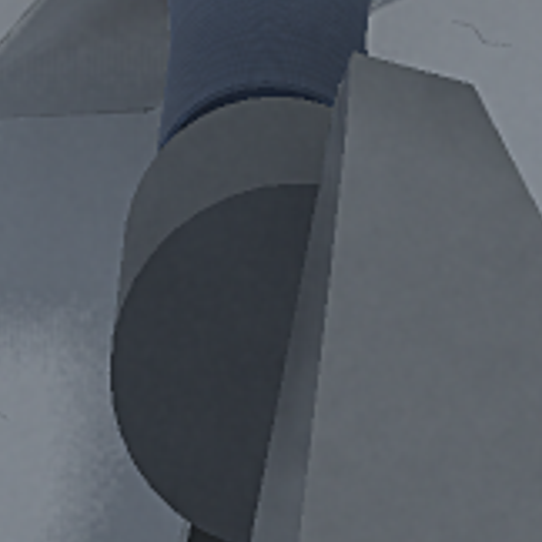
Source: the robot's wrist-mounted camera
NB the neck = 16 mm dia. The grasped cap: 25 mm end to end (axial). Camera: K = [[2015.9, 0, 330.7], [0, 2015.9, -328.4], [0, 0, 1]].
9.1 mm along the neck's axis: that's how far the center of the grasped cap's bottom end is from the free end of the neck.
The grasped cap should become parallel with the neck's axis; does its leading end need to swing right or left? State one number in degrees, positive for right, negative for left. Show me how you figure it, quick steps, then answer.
Leading end at [274, 246]
10 mm back along its center line: [281, 289]
If it were straight, that would be at [273, 333]
The difference has a component of 7.3 px right
At about 16.14 px/mm, that's 7.3 / 16.14 = 0.5 mm
Its back end leans asin(0.5 / 10) = 3° that way, so its leading end points left
Answer: 3
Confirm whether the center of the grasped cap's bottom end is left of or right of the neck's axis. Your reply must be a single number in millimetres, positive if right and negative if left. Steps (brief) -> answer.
Leading end at [274, 246], neck at [266, 185]
Gap along the axis ≈ 9.1 mm
Pushed straight on, it lands at [274, 176]
Its miss has a component of 8.5 px right
Scale that way ≈ 14.04 px/mm
Offset = 8.5 / 14.04 = 0.6 mm
Answer: 0.6
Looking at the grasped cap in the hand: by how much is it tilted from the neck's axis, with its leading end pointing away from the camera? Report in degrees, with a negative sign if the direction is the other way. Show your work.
If it were straight, the grasped cap would be seen about 31° from end-on
It's seen about 15° from end-on
Its back end leans 31 - 15 = 16° towards the camera, so its leading end points away from the camera
Answer: 16
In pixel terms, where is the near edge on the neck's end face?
[267, 83]
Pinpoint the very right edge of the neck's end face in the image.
[378, 185]
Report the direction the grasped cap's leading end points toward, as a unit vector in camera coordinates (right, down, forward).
[-0.07, 0.02, 1.00]
